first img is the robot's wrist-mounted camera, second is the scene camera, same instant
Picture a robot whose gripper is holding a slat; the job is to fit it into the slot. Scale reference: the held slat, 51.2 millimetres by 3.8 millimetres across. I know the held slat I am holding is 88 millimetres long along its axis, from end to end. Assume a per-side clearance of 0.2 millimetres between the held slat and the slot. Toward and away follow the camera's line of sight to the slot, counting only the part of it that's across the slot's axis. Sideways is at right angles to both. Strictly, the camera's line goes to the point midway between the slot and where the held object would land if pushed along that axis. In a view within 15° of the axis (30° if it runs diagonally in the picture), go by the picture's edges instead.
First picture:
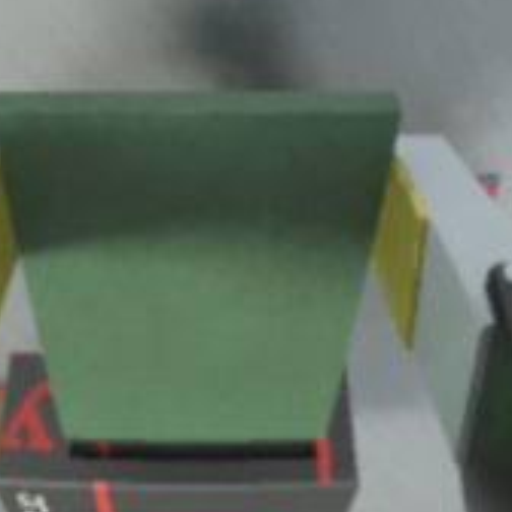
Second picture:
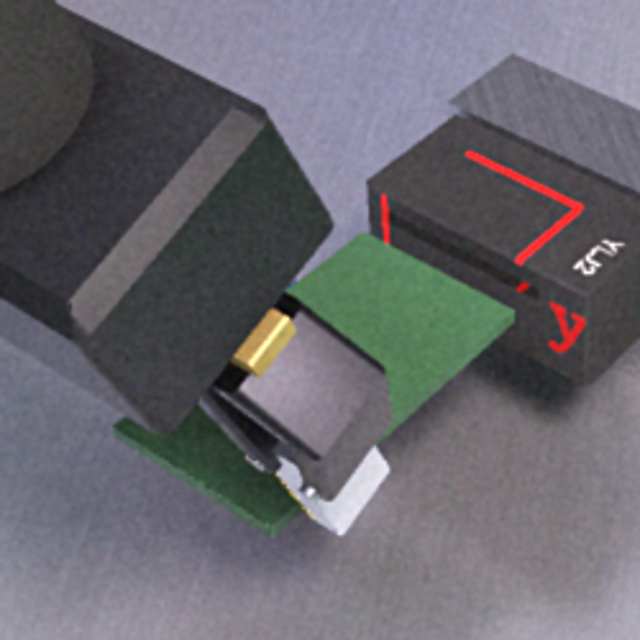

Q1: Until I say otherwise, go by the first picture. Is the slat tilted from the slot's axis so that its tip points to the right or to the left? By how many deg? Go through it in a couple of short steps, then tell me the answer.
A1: Tip at (194,432)
50 mm back along its center line: (194,284)
If it were straight, that would be at (194,285)
The difference has a component of 0.2 px to the right
At about 6.56 px/mm, that's 0.2 / 6.56 = 0.0 mm
Its back end leans asin(0.0 / 50) = 0° that way
So: 0°
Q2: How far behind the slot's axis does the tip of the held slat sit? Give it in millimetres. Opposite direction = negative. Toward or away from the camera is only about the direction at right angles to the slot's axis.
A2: 0.0
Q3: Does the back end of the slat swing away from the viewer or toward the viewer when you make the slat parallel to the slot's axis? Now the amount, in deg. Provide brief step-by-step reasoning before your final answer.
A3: Tip at (194,432)
50 mm back along its center line: (194,284)
If it were straight, that would be at (194,285)
The difference has a component of 1.3 px away from the viewer
At about 5.26 px/mm, that's 1.3 / 5.26 = 0.2 mm
Its back end leans asin(0.2 / 50) = 0° that way
So: 0°
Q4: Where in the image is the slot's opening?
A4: (194,452)
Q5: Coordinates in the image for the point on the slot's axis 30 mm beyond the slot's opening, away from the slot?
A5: (193,381)
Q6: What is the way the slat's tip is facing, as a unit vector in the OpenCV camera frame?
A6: [0.00, 0.75, 0.66]
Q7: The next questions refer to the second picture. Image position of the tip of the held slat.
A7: (437,274)
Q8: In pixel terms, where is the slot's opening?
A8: (461,255)
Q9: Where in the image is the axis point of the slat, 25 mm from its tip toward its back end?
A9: (373,328)
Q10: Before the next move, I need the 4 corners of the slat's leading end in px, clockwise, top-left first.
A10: (363,230), (515,310), (515,321), (364,241)
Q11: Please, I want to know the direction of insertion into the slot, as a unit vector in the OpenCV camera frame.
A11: [0.58, -0.46, 0.68]
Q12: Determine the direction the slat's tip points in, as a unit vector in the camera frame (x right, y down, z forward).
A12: [0.58, -0.46, 0.67]
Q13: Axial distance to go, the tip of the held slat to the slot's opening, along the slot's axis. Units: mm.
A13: 9.6 mm
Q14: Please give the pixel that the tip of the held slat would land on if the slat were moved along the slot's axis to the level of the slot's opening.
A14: (461,255)
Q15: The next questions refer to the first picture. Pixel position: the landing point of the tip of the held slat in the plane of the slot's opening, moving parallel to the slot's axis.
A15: (194,452)
